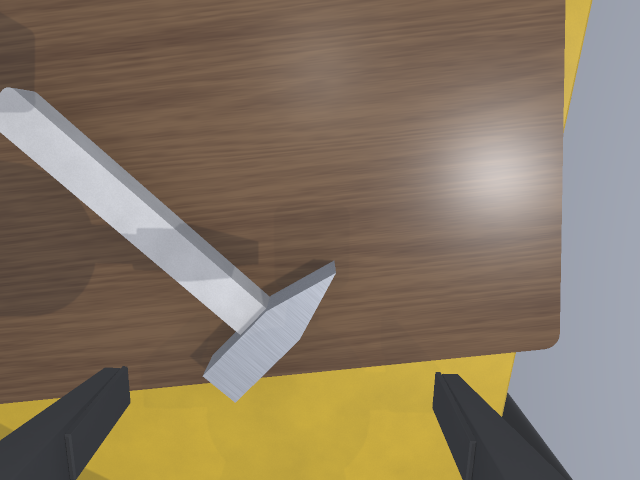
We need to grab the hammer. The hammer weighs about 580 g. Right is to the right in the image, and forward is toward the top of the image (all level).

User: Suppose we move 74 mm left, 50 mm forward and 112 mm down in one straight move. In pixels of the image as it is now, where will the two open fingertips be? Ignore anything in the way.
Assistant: (71, 191) and (252, 195)

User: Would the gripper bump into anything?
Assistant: No

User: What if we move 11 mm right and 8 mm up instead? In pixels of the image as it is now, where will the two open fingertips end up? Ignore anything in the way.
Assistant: (154, 397) and (474, 403)

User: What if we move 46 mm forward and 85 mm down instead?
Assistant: (193, 205) and (394, 209)
